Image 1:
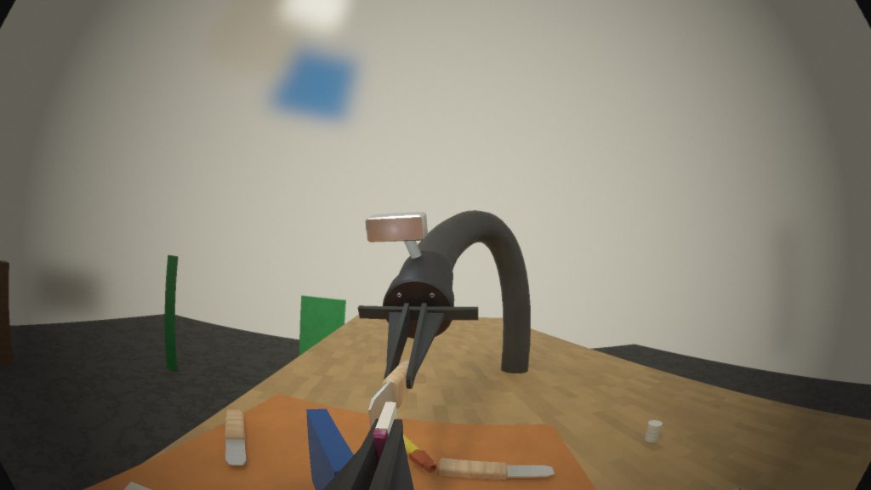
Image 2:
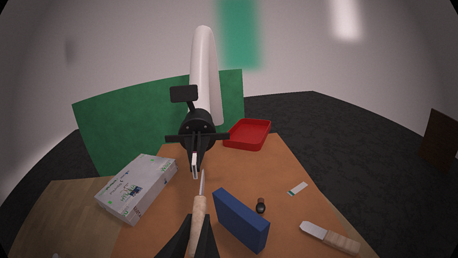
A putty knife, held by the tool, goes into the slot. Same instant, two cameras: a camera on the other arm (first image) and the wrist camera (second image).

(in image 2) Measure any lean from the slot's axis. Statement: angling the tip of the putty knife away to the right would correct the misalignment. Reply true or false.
false

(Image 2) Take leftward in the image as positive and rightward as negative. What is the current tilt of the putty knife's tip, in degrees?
-5°

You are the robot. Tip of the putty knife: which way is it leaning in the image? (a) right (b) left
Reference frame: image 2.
a

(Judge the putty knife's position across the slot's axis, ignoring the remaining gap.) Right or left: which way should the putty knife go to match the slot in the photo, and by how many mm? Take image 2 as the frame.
Left, 12.1 mm

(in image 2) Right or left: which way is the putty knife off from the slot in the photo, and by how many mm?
Right, 12.1 mm

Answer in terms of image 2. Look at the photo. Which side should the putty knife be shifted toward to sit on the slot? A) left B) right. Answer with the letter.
A

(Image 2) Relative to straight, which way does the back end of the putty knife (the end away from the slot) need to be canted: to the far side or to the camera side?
Camera side

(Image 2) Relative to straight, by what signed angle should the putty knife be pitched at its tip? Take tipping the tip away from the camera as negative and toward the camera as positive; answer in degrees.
-5°
